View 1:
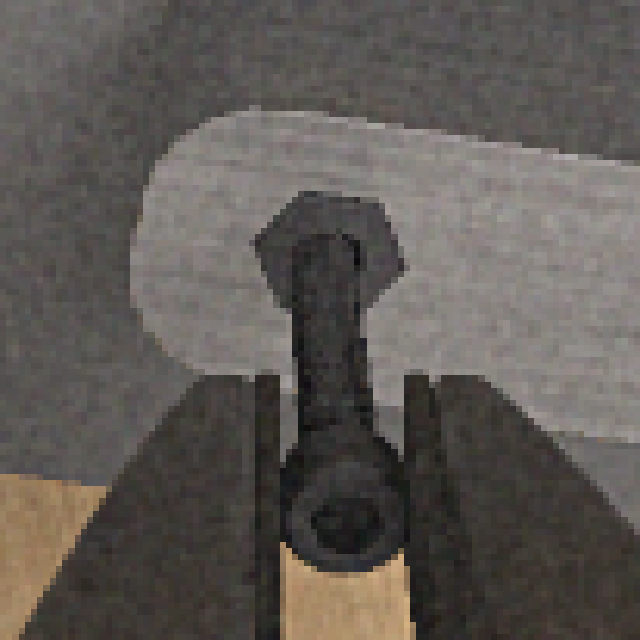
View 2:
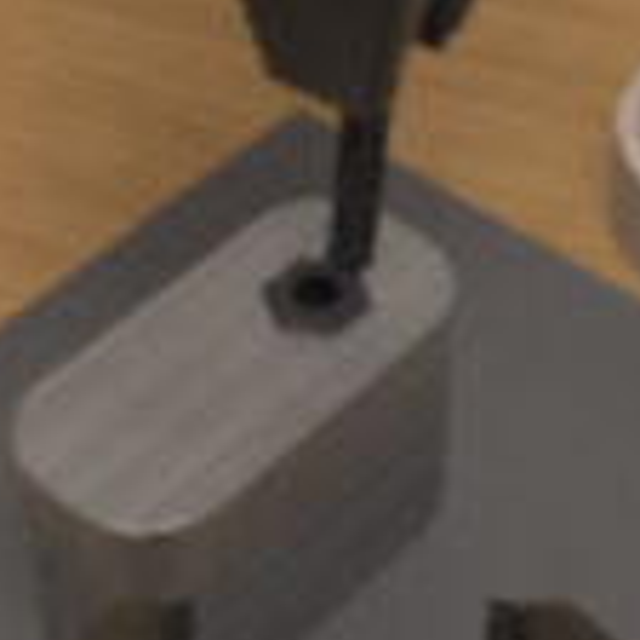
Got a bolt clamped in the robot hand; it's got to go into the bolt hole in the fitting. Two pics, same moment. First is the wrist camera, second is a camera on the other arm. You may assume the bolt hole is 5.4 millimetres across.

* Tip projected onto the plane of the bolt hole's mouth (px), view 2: (349, 298)
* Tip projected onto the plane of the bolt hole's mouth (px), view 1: (318, 221)
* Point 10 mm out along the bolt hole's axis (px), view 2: (315, 220)
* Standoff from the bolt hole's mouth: 0.0054 m
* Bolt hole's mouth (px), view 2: (316, 291)
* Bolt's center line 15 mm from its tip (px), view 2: (361, 153)
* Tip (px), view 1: (320, 257)
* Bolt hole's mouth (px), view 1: (329, 260)
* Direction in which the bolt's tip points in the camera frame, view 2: [-0.02, 0.64, 0.77]

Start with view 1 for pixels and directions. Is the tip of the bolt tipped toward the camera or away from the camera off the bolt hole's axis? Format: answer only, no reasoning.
Away

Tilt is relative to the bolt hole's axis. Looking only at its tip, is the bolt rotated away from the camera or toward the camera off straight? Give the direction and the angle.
Away from the camera, 5°
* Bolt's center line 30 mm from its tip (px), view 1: (341, 465)
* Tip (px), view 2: (349, 260)
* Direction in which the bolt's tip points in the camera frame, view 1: [0.01, -0.38, 0.92]

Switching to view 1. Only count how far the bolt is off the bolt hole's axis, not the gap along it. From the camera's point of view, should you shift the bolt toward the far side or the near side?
The far side

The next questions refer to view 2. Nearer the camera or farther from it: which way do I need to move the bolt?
Farther from it.

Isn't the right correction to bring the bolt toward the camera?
No

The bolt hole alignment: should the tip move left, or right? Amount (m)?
Left, 0.0035 m

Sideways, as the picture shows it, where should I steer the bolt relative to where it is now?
Further left
